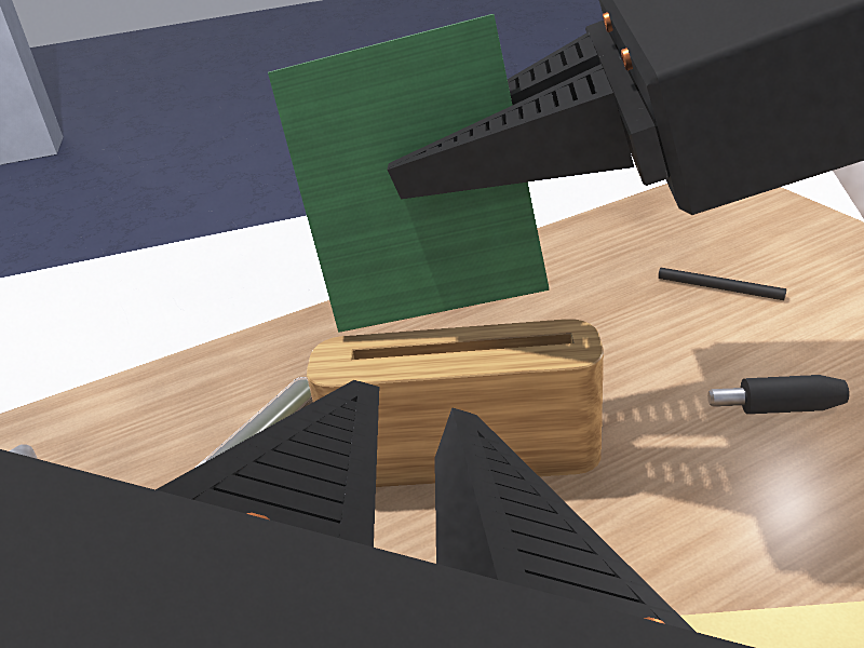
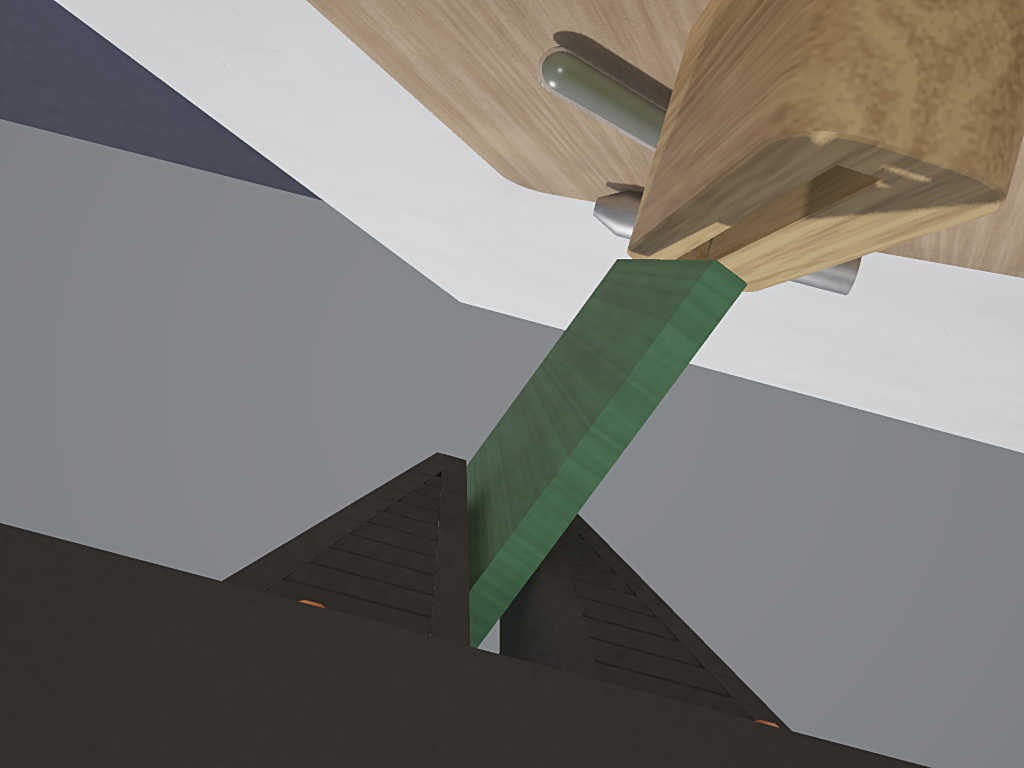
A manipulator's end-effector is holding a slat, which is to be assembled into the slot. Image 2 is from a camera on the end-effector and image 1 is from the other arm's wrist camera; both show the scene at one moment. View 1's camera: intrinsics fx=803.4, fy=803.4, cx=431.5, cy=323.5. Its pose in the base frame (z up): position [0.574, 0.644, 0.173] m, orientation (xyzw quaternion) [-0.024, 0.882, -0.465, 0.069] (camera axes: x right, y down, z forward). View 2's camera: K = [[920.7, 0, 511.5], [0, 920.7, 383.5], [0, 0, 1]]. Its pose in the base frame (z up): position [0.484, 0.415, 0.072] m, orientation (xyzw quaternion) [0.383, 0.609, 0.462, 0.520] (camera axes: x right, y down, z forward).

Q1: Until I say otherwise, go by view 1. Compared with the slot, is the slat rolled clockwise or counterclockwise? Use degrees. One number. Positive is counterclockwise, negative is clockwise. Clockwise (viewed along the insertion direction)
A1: -2
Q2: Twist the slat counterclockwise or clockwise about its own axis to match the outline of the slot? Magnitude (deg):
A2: 2° counterclockwise
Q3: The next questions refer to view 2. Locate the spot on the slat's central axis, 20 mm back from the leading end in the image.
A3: (579, 386)
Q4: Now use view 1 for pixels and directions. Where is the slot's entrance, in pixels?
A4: (460, 346)
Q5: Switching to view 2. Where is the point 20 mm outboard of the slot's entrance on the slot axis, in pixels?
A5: (711, 376)
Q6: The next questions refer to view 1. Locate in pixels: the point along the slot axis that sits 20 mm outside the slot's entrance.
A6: (455, 286)
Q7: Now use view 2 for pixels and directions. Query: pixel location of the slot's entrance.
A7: (752, 231)
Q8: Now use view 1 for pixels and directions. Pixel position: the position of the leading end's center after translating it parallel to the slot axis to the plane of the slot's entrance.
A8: (444, 330)
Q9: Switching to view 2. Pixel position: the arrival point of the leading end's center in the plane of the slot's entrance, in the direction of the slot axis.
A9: (681, 218)
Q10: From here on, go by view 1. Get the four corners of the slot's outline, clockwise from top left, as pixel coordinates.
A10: (352, 349), (570, 333), (572, 342), (351, 359)
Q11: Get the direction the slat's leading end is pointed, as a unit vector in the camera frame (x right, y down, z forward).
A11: [0.23, 0.94, 0.24]
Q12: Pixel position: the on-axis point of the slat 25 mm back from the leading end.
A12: (422, 226)
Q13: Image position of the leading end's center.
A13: (442, 310)
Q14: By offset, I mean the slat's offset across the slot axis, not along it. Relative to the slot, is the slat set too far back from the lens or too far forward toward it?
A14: Too far back from the lens, 9 mm.
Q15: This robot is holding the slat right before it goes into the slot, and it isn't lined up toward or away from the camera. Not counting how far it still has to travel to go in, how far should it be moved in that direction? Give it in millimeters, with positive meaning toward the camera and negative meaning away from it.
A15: +9 mm
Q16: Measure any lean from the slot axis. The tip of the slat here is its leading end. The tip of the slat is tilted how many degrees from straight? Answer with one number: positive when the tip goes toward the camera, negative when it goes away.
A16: +20°
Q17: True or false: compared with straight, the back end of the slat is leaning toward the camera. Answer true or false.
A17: false
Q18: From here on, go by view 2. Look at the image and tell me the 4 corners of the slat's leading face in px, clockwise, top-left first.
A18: (617, 258), (715, 258), (748, 283), (638, 273)
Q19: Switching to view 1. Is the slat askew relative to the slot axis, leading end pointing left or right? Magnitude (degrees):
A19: 7° right
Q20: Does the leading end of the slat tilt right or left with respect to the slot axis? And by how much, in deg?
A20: 7° right
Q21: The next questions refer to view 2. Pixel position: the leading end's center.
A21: (667, 267)
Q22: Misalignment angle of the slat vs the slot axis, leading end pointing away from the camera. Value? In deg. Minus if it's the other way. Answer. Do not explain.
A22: -4
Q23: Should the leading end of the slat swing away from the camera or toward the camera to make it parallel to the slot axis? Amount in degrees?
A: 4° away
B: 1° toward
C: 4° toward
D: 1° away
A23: A
